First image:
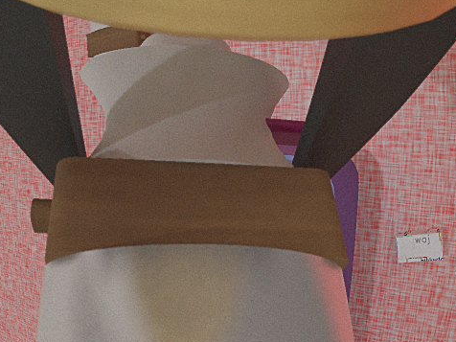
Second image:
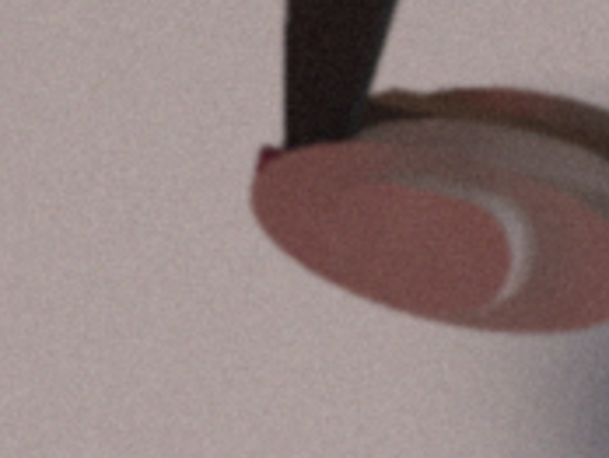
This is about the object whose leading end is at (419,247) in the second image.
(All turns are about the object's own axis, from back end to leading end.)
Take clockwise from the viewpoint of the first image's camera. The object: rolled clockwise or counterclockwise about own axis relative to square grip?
Clockwise

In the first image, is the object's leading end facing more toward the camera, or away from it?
Away

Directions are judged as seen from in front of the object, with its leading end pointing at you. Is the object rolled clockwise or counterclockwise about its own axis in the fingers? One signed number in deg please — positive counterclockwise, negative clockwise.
5

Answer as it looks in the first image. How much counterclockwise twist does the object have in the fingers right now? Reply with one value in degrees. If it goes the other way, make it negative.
-5
